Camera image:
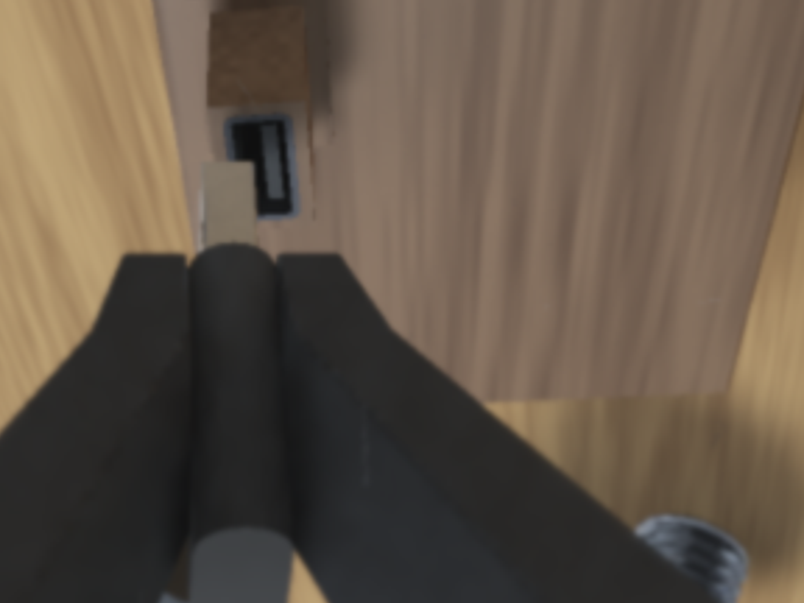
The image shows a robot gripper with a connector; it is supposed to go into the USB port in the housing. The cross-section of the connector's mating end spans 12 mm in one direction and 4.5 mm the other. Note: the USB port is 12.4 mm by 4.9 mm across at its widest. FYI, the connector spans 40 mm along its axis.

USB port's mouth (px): (262, 169)
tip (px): (224, 209)
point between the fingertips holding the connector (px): (229, 352)
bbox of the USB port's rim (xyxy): [230, 118, 293, 216]
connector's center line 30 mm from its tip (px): (236, 486)
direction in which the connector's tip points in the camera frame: [0.00, -0.79, 0.62]
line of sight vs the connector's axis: 45°
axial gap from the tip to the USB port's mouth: 7.7 mm
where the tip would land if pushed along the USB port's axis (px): (226, 148)
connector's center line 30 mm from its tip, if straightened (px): (218, 492)
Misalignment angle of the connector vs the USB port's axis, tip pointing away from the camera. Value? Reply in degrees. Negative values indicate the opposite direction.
1
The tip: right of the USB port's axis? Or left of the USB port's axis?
left
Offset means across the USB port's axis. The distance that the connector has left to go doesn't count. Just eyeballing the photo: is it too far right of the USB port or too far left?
It's too far left.
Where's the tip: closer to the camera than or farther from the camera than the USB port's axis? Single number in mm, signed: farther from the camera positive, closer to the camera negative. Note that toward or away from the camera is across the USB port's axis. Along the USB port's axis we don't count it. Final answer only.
-2.8
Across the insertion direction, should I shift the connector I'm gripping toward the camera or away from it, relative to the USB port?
I should shift it away from the camera.
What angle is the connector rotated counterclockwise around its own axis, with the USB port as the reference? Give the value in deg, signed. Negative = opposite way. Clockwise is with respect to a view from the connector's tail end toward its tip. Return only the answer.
-8
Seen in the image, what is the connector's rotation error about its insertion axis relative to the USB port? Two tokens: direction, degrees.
clockwise 8
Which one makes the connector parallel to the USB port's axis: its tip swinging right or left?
right
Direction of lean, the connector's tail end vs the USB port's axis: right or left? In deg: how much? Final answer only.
right, 3°
